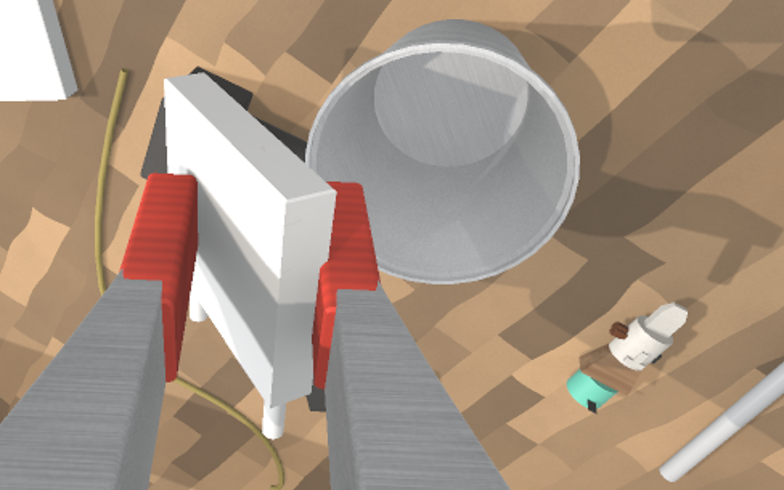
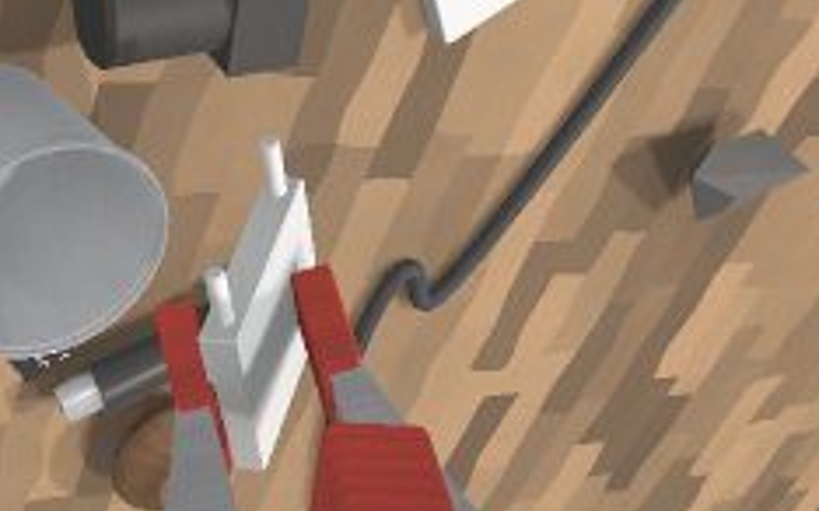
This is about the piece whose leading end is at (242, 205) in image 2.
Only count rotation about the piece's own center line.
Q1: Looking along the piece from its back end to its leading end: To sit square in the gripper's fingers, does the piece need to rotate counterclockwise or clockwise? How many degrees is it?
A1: 28° clockwise
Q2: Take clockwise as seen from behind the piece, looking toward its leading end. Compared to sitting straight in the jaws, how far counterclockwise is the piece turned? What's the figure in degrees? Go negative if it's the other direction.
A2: 28
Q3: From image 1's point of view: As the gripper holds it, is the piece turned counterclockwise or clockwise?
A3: Counterclockwise
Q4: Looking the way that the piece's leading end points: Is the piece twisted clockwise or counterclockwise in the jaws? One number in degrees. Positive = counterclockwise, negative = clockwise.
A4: 28
